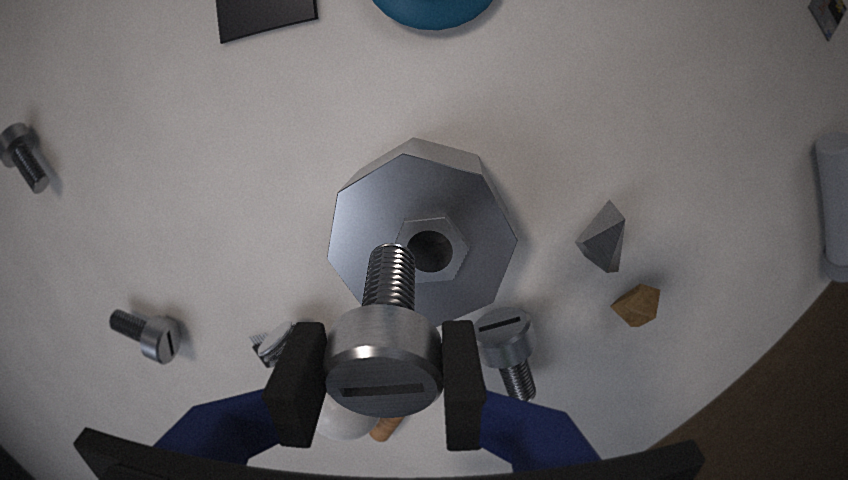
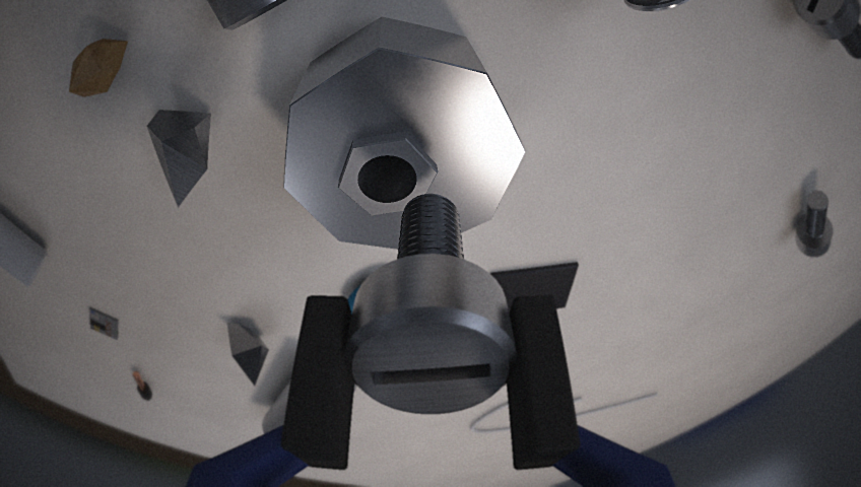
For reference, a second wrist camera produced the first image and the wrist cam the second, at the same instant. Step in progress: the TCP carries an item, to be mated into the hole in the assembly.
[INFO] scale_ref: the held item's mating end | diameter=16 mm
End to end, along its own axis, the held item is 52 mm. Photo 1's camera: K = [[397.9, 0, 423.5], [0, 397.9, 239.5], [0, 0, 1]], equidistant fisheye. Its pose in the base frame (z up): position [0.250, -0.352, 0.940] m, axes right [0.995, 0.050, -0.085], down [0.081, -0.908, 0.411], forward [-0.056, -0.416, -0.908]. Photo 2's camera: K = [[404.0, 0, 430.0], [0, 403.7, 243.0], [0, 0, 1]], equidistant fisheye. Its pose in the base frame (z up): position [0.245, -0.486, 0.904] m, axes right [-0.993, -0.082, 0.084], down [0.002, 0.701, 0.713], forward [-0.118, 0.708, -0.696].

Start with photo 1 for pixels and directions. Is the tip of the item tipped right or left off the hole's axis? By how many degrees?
7° left
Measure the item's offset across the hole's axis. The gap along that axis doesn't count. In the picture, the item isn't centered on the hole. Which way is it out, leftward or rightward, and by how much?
Leftward, 11.9 mm
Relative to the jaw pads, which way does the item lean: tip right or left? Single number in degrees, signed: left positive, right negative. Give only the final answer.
0
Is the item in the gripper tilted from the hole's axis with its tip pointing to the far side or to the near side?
Near side
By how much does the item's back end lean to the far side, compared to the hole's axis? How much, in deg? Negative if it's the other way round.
+9
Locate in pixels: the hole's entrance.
(429, 252)
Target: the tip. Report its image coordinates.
(392, 260)
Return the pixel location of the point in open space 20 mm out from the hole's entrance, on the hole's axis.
(425, 279)
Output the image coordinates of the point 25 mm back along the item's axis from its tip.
(387, 313)
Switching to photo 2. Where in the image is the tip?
(430, 217)
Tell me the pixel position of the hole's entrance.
(387, 180)
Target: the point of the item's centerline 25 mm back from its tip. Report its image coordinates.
(430, 276)
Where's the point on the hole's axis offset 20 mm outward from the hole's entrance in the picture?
(387, 227)
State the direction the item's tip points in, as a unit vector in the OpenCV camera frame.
[0.00, -0.58, 0.82]
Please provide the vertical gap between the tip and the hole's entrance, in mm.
13.6
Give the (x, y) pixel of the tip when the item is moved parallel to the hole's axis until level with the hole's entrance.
(426, 186)
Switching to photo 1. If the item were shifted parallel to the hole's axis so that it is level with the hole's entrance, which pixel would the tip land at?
(398, 243)
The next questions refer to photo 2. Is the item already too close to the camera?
No
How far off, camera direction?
3.5 mm too far from the camera.
